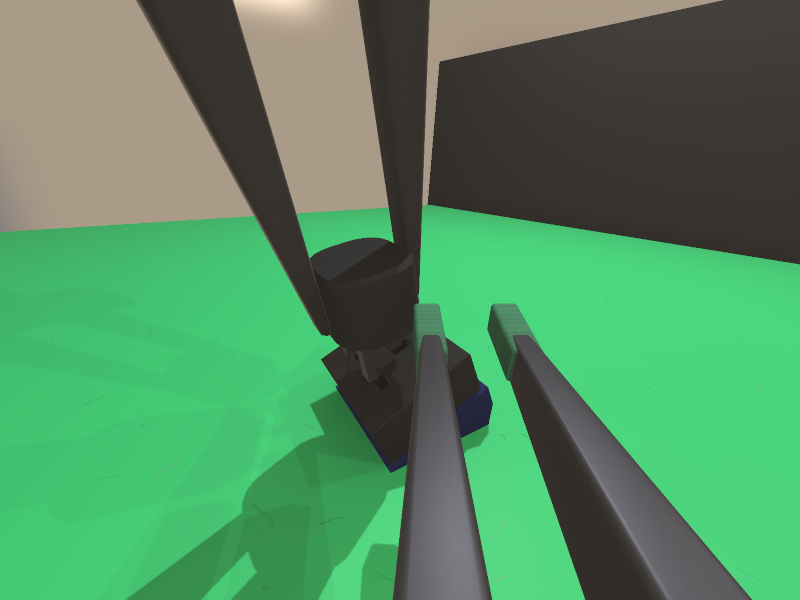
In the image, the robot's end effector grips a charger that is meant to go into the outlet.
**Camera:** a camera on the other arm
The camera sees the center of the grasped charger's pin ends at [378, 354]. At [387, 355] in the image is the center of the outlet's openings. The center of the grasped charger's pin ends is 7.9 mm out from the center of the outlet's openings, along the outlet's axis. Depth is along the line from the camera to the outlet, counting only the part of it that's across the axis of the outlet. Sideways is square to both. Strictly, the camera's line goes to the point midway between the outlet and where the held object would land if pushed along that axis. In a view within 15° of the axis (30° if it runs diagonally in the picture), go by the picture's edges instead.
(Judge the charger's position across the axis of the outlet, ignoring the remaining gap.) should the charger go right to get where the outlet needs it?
yes

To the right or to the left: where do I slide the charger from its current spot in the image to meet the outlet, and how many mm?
To the right, 3 mm

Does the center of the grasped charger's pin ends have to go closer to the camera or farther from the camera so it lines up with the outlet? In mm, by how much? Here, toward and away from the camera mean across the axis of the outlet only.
farther, 5 mm

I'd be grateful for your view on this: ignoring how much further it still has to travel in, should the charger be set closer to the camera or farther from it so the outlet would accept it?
farther

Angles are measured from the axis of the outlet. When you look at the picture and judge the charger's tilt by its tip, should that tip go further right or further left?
The tip should go further right.

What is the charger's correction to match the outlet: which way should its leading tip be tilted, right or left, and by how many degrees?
Right, 13 degrees
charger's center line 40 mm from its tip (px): [361, 274]
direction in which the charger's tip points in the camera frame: [0.13, 0.85, 0.51]
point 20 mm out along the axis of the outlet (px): [371, 326]
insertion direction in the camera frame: [0.33, 0.75, 0.57]
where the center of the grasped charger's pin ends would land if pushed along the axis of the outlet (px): [384, 365]
